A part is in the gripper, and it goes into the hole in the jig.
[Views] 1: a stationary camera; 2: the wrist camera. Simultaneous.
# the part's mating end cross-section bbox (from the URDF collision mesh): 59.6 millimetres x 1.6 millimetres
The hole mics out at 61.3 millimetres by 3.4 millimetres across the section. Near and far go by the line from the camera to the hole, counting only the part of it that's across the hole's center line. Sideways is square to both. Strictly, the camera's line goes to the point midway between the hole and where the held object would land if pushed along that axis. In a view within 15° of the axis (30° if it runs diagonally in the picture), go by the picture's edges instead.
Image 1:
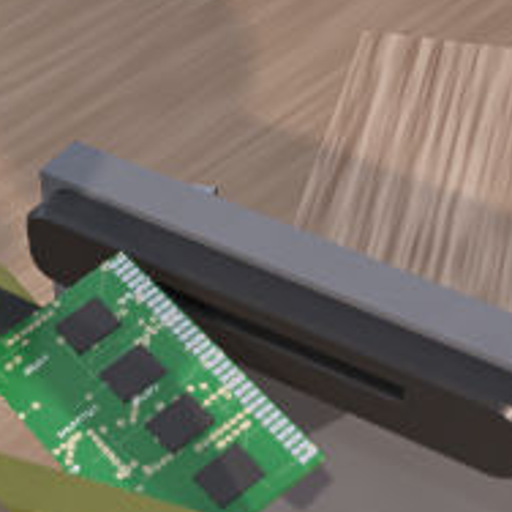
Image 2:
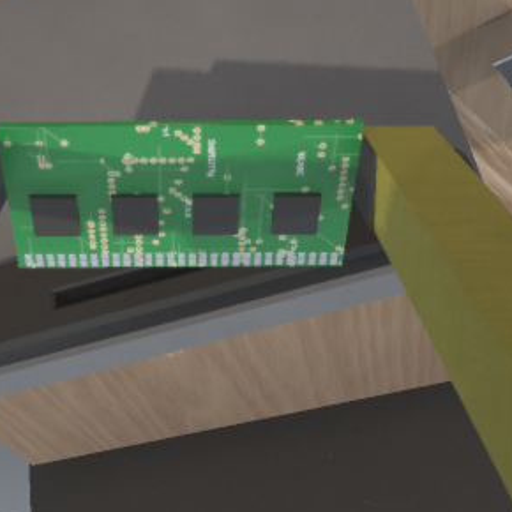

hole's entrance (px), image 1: (259, 334)
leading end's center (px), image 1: (219, 350)
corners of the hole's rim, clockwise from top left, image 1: (127, 270), (402, 389), (401, 402), (128, 283)
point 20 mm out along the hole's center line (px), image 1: (199, 397)
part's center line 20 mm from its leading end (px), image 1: (131, 415)
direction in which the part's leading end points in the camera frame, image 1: [0.77, -0.57, 0.27]
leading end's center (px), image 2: (180, 263)
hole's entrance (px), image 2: (194, 261)
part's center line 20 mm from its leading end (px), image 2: (179, 188)
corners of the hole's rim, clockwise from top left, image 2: (53, 291), (340, 212), (345, 228), (54, 307)
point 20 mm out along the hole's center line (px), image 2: (162, 220)
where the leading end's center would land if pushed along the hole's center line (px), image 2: (200, 287)
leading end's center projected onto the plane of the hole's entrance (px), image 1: (257, 310)

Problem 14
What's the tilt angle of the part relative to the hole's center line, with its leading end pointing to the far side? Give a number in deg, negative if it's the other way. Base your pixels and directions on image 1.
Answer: -22

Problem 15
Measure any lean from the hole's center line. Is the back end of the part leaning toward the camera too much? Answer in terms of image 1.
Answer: No

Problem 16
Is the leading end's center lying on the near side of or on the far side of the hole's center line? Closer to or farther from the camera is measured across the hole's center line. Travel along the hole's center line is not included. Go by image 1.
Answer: near side

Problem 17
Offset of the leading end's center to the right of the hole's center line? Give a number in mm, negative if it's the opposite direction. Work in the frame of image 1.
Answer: -3.3

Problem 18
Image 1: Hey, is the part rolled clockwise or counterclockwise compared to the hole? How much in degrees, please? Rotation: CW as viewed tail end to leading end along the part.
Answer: 5° clockwise

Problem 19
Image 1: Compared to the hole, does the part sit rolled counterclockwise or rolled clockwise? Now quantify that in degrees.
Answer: 5° clockwise

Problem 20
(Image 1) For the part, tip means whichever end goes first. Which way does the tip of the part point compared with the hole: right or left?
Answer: Right

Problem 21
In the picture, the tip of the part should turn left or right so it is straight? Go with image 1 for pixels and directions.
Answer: left
